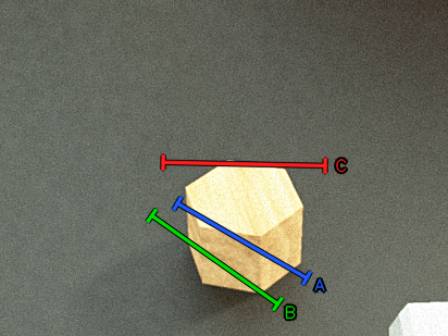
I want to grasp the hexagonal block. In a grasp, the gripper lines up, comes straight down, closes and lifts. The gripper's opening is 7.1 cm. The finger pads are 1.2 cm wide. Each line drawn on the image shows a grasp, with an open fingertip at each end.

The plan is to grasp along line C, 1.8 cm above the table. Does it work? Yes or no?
No
